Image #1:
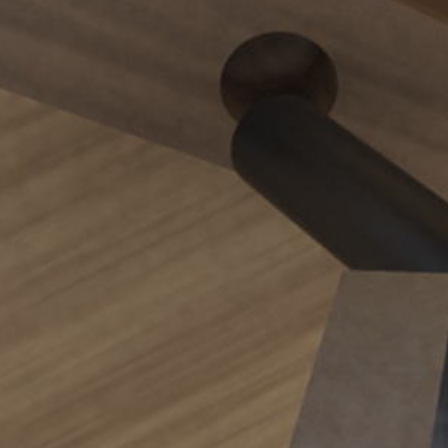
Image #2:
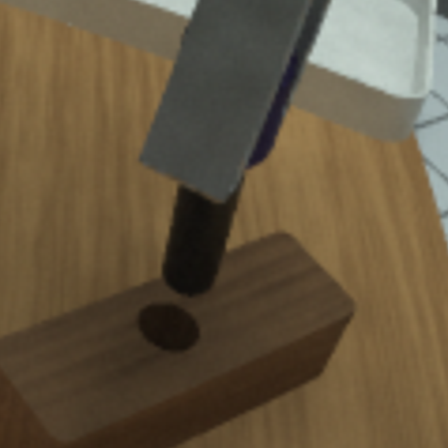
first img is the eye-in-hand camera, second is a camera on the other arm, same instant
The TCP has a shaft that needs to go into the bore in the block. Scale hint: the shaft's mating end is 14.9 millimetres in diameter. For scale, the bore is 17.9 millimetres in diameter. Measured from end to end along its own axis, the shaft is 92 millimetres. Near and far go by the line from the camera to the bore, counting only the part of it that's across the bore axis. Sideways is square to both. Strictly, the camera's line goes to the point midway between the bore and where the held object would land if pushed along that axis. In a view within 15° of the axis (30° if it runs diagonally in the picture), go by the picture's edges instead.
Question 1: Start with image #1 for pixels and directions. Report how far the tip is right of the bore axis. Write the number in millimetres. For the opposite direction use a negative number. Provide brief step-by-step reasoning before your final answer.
Tip at (278, 143), bore at (280, 86)
Gap along the axis ≈ 18.7 mm
Pushed straight in, it lands at (262, 91)
Its miss has a component of 18.3 px left
Scale that way ≈ 6.61 px/mm
Offset = 18.3 / 6.61 = 2.8 mm
Answer: -2.8
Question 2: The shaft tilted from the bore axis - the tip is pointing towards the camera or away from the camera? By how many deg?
Towards, 5 deg
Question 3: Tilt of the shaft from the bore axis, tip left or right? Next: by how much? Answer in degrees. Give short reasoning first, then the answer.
Tip at (278, 143)
30 mm back along its center line: (390, 230)
If it were straight, that would be at (310, 243)
The difference has a component of 81.1 px right
At about 7.86 px/mm, that's 81.1 / 7.86 = 10.3 mm
Its tail end leans asin(10.3 / 30) = 20° that way, so its tip points left
Answer: Left, 20 deg
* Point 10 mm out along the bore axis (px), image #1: (289, 112)
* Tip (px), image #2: (189, 270)
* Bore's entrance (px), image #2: (168, 326)
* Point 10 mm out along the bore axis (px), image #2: (178, 301)
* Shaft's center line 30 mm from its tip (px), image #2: (203, 212)
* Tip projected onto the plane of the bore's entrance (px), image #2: (170, 319)
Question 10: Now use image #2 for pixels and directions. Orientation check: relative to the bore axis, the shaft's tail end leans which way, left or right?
Left
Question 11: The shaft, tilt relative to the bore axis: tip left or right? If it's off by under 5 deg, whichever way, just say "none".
none
